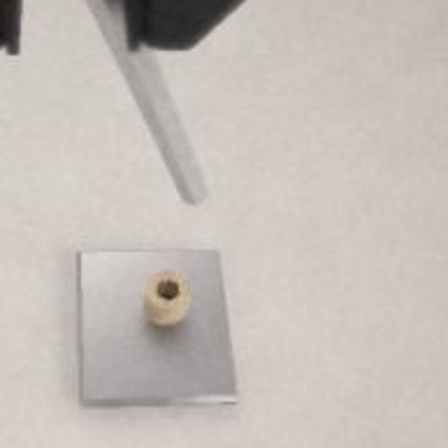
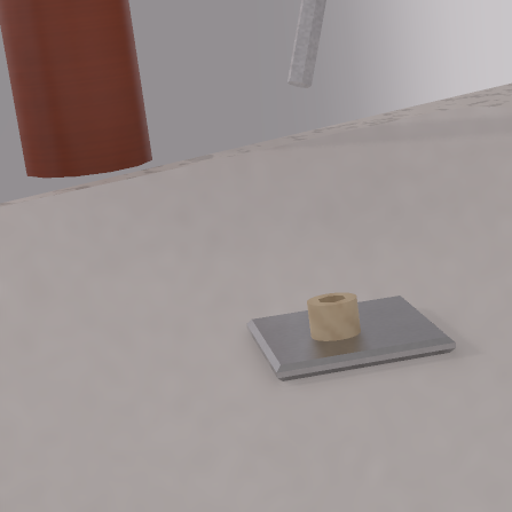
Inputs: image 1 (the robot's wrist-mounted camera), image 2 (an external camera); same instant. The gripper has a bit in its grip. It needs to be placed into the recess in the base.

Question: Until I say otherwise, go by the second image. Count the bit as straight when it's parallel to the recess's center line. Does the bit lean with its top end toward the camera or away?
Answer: away
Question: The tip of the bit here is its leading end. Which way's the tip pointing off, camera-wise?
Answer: Toward the camera.
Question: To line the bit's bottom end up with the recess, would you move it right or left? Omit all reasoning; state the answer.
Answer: right
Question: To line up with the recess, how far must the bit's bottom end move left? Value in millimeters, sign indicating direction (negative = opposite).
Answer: -1
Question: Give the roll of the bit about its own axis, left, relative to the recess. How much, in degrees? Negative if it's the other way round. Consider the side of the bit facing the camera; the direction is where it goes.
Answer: 0
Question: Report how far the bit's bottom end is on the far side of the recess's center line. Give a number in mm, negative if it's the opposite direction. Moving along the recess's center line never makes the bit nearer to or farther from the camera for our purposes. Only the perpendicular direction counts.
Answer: +5
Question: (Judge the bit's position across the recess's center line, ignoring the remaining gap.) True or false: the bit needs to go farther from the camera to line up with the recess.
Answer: False
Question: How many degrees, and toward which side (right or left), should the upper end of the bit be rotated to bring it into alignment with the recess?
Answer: 17° to the left
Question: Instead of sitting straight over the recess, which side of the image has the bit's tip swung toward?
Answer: Left
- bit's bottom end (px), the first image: [195, 194]
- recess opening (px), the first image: [167, 289]
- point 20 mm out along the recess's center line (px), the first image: [179, 226]
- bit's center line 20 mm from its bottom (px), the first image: [162, 118]
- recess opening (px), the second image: [331, 299]
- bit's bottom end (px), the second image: [299, 85]
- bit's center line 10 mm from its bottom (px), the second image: [309, 25]
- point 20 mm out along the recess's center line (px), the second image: [317, 180]
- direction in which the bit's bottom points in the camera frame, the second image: [-0.17, 0.98, 0.02]
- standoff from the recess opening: 35 mm
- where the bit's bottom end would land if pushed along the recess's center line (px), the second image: [324, 292]
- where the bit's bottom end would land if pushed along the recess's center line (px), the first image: [171, 314]
